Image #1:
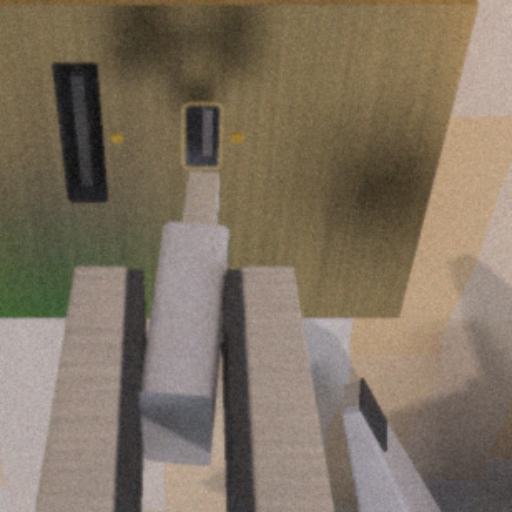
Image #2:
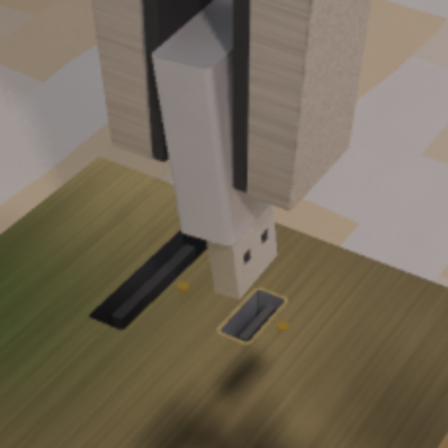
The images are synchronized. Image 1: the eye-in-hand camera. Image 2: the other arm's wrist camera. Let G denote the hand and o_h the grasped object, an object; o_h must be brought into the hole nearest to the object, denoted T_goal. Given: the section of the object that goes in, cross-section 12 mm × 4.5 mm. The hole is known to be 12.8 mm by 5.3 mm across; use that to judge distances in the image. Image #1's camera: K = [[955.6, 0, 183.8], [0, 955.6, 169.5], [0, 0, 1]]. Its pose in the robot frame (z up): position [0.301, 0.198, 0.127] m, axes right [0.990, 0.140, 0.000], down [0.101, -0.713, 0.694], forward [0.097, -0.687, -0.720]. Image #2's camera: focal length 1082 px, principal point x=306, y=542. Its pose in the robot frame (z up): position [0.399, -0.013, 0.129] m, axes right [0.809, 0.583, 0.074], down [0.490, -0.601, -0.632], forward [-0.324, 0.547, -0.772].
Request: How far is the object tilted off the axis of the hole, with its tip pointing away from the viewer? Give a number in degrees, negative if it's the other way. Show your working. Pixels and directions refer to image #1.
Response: If it were straight, the object would be seen about 46° from end-on
It's seen about 50° from end-on
Its tail end leans 50 - 46 = 4° away from the viewer, so its tip points toward the viewer
Answer: -4
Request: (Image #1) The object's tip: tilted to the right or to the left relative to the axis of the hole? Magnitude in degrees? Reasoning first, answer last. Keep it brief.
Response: Tip at x=203, y=197
30 mm back along its center line: x=183, y=374
If it were straight, that would be at x=207, y=365
The difference has a component of 24.3 px to the left
At about 7.81 px/mm, that's 24.3 / 7.81 = 3.1 mm
Its tail end leans asin(3.1 / 30) = 6° that way, so its tip points to the right
Answer: right, 6°
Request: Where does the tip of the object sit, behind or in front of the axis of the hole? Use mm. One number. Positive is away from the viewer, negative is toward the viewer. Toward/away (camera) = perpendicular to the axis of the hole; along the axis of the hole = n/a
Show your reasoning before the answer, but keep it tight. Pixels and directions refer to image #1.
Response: Image #1: tip at x=203, y=197, hole at x=202, y=137
Image #2: tip at x=246, y=274, hole at x=253, y=315
Let g be the gap along the axis, d the offset away from image #1's camera, and s the offset to the right in image #1
s ≈ 0.0 mm
In image #1 it looks 9.0 mm out along the axis: 0.67 g + 0.74 d = 9.0
In image #2 it looks 6.1 mm out along the axis: 0.78 g - 0.56 d - 0.28 s = 6.1
Solving: g = 10.0 mm, d = 3.1 mm
Answer: +3.1
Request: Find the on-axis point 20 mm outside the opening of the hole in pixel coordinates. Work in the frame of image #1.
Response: x=204, y=232
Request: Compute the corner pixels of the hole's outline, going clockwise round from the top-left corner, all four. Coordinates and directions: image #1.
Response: x=185, y=105, x=220, y=105, x=218, y=166, x=185, y=166
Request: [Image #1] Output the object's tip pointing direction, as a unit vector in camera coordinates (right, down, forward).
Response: [0.10, -0.74, 0.66]
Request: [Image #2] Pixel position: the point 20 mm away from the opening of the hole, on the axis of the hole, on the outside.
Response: x=257, y=207
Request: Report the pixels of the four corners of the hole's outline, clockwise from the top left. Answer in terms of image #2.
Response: x=258, y=289, x=286, y=300, x=247, y=343, x=218, y=331
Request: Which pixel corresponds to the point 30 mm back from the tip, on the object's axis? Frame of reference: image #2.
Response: x=224, y=87
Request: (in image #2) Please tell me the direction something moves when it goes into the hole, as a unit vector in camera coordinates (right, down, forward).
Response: [-0.07, 0.63, 0.77]
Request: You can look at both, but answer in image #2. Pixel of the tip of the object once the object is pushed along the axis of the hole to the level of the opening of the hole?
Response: x=244, y=325
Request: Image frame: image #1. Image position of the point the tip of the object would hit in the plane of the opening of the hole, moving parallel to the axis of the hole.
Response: x=202, y=151
